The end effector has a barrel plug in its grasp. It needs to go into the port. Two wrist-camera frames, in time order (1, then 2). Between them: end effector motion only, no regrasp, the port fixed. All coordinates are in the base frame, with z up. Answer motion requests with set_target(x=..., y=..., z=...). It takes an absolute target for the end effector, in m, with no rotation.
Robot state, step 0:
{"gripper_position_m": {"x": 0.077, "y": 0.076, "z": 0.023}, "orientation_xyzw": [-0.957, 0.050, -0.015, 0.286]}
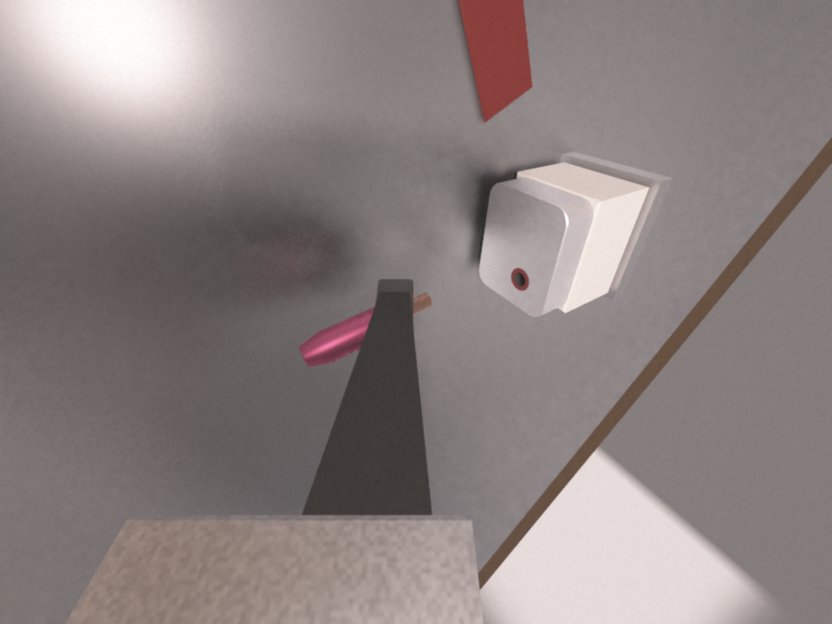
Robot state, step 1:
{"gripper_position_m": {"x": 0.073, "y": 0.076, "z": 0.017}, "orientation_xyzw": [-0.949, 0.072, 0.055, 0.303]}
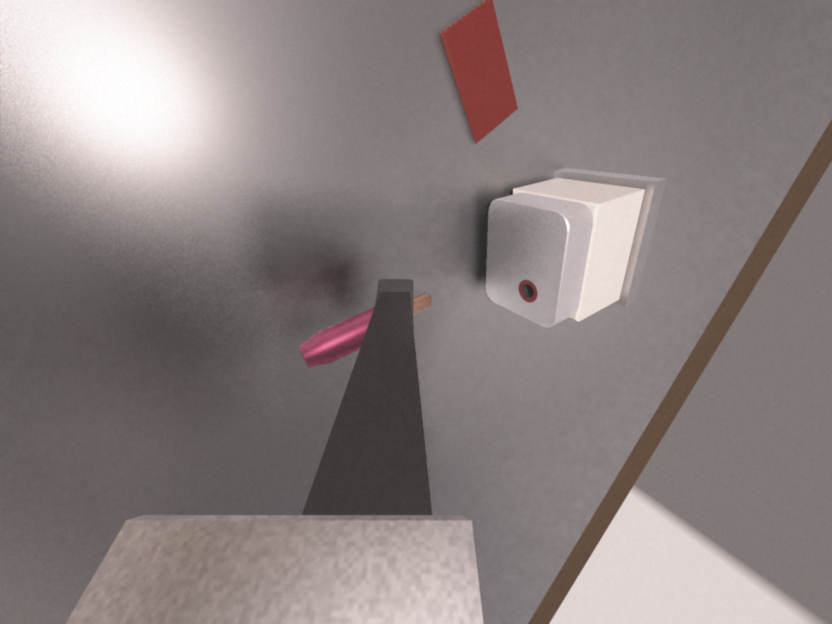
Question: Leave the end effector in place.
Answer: set_target(x=0.073, y=0.076, z=0.017)
